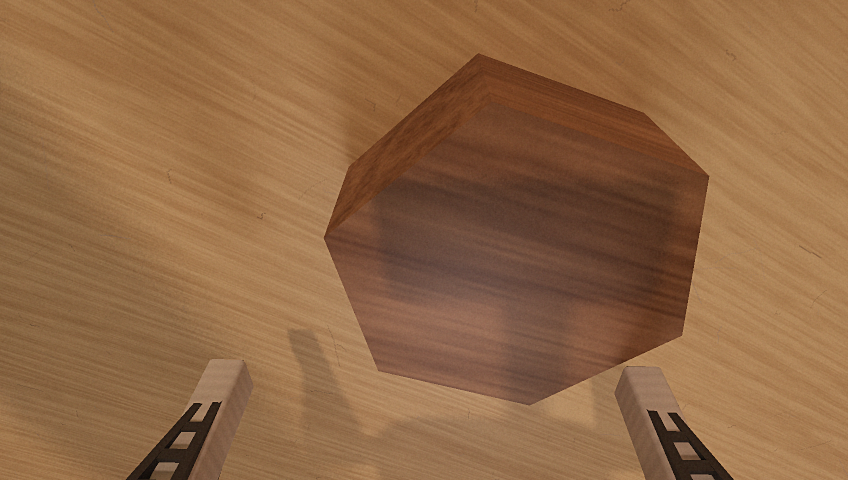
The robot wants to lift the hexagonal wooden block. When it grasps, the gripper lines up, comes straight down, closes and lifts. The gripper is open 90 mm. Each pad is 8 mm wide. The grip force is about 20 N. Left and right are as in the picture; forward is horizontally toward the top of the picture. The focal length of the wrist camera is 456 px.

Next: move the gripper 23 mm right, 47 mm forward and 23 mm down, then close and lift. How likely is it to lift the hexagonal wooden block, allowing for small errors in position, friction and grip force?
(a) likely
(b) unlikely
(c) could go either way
c
